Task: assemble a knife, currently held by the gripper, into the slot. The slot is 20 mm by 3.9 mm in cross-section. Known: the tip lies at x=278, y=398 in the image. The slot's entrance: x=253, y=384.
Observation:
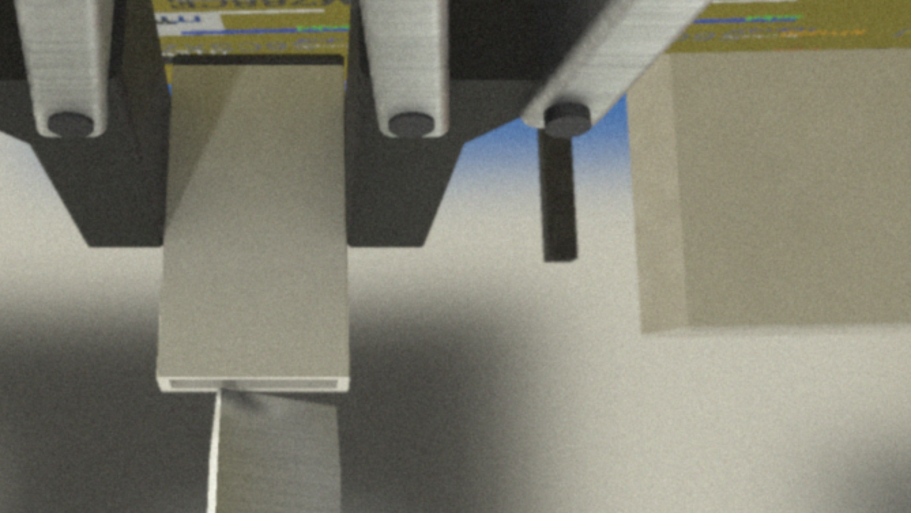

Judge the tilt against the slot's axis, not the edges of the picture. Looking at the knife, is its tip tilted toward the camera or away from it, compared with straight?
toward

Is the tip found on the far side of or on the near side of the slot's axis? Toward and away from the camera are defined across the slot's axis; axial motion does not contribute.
Far side

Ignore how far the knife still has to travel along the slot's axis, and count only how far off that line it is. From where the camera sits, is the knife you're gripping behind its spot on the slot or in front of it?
Behind

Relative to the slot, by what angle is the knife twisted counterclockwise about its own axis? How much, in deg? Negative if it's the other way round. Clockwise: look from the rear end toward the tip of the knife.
-34.7

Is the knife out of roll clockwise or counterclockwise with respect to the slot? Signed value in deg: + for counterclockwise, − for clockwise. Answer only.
-34.7

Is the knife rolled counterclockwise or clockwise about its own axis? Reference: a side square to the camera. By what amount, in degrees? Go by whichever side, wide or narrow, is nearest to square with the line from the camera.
Clockwise, 33.3 degrees

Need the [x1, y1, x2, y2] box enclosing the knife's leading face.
[217, 387, 336, 407]

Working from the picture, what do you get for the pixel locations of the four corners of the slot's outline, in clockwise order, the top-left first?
x=168, y=379, x=337, y=379, x=336, y=388, x=171, y=388

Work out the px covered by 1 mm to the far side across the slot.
2.2

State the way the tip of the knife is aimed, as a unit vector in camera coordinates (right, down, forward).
[0.01, -0.91, 0.40]

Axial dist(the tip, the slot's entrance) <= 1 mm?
Yes

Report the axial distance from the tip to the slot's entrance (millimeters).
0.2 mm

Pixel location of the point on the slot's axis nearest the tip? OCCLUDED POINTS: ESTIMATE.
x=253, y=386

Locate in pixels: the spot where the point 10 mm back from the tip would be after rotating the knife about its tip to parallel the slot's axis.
x=277, y=480

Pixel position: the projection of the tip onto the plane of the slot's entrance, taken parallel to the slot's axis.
x=278, y=396
